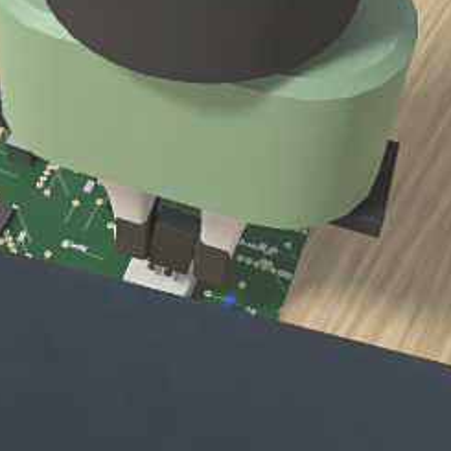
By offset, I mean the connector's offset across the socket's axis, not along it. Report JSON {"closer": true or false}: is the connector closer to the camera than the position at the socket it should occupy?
{"closer": true}
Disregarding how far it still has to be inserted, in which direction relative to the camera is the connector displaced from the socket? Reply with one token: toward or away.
toward
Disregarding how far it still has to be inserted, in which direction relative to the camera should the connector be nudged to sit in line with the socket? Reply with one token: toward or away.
away
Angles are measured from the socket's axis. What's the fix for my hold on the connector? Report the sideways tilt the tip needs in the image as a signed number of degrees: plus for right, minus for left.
5°
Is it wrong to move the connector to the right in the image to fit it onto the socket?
Yes
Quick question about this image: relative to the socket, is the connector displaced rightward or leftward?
It's displaced rightward.
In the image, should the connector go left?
Yes
